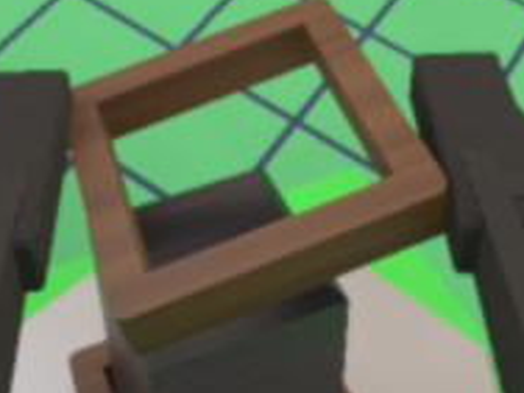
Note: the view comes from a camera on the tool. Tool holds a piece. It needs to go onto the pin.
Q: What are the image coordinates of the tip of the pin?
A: [211, 248]

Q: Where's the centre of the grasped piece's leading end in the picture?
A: [245, 175]

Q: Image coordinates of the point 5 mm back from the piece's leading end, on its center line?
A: [236, 147]

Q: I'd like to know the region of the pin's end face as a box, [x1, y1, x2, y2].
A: [104, 168, 327, 343]

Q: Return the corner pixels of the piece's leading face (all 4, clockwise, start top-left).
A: [74, 130], [332, 31], [457, 230], [133, 362]

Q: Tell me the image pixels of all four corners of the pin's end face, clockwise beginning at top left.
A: [104, 216], [255, 168], [327, 282], [159, 343]

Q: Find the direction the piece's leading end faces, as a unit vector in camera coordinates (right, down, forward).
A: [0.22, 0.72, 0.65]

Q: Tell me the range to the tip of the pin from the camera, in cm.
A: 12.5 cm

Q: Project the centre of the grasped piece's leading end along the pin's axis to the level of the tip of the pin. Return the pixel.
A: [247, 238]

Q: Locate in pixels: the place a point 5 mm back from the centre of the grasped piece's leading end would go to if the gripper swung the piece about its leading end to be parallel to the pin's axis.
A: [245, 144]

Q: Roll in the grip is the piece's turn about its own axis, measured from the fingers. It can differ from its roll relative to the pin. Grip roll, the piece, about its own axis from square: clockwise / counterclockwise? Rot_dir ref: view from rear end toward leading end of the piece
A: counterclockwise

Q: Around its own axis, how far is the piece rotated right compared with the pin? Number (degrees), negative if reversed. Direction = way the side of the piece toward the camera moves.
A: -6.3

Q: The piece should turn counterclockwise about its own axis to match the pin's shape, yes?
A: yes

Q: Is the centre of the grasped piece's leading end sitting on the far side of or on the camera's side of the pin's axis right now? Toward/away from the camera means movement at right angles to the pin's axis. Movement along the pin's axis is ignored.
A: far side

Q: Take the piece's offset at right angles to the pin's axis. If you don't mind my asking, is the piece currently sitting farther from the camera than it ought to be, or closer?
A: farther

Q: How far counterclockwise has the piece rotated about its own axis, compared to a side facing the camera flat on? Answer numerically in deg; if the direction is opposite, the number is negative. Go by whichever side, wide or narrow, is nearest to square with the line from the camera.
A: 3.6

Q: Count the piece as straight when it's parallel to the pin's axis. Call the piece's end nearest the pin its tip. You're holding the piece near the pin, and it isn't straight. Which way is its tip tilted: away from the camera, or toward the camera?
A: away

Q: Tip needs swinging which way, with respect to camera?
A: Toward the camera.

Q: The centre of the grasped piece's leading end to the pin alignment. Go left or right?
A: left

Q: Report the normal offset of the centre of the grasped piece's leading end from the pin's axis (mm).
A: 4.8
